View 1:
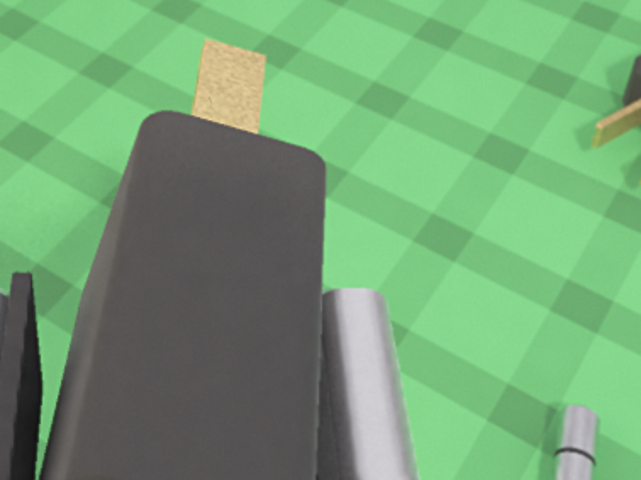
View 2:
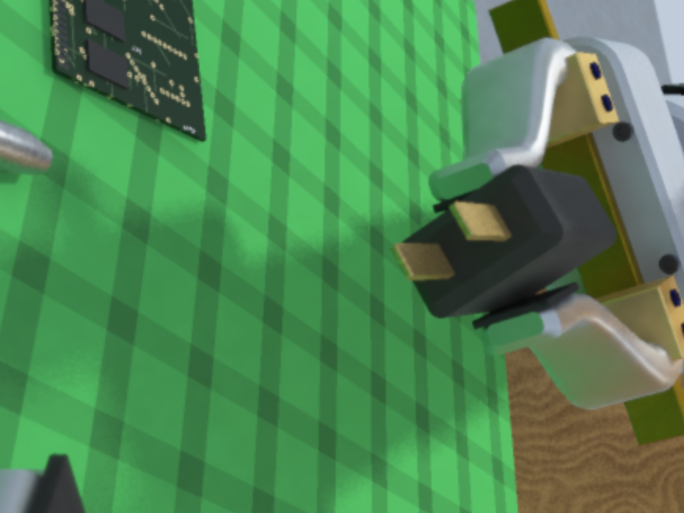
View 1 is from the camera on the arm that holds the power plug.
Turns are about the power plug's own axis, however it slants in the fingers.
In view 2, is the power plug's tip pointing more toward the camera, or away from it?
Toward
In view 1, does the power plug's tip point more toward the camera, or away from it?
Away
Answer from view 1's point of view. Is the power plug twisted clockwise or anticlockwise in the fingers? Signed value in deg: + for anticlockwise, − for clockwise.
-14
